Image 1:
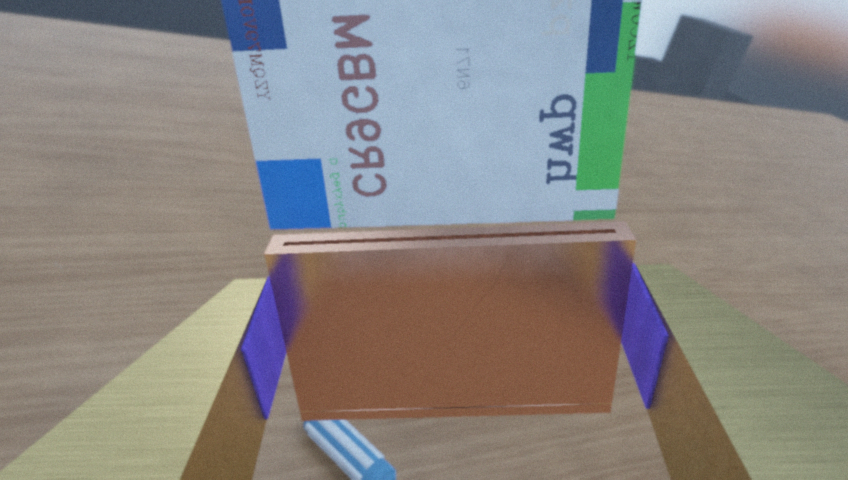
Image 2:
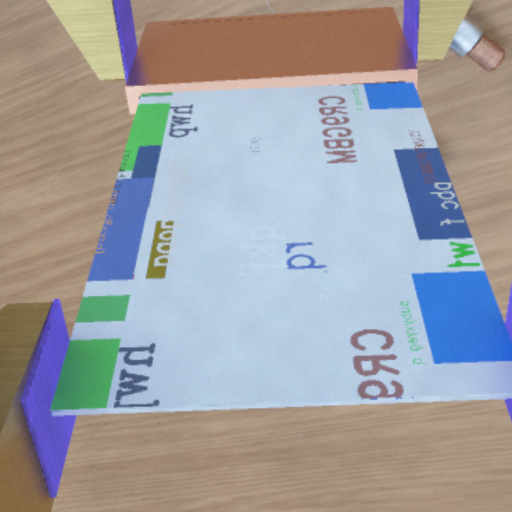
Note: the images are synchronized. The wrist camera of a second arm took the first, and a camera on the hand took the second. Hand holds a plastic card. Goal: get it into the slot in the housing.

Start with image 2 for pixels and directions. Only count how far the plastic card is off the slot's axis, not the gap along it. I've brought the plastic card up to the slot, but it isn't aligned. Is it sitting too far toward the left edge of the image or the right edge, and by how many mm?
The right edge, 1 mm
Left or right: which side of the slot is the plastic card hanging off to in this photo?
right
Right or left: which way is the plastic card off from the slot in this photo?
It's off to the right.
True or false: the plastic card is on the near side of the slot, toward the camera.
True
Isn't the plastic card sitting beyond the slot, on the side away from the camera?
No
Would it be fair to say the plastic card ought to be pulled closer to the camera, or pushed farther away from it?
pushed
